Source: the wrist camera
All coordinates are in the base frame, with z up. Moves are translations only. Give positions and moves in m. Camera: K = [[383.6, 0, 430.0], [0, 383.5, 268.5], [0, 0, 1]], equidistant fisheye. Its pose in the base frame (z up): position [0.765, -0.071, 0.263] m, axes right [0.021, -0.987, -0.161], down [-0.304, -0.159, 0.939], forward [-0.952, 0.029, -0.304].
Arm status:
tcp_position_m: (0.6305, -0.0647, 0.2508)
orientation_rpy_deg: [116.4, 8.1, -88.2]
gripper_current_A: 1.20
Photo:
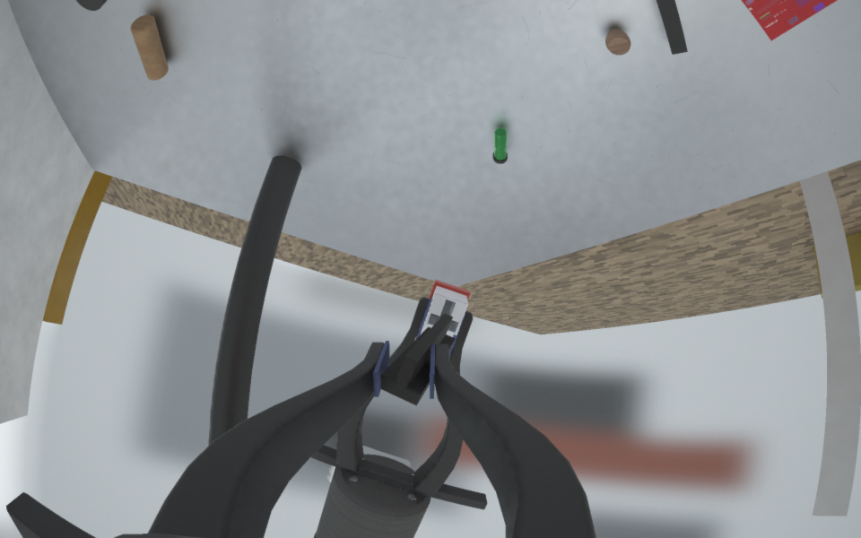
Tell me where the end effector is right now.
(0.6305, -0.0647, 0.2508)

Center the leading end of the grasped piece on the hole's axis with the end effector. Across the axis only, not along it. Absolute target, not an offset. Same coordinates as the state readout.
(0.6319, -0.0651, 0.2480)

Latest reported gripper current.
1.20 A

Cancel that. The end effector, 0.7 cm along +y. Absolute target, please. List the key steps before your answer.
Now at (0.6305, -0.0647, 0.2508)
Move by (0.0000, 0.0070, 0.0000)
x: 0.6305 + 0.0000 = 0.6305
y: -0.0647 + 0.0070 = -0.0577
z: 0.2508 + 0.0000 = 0.2508
Final answer: (0.6305, -0.0577, 0.2508)
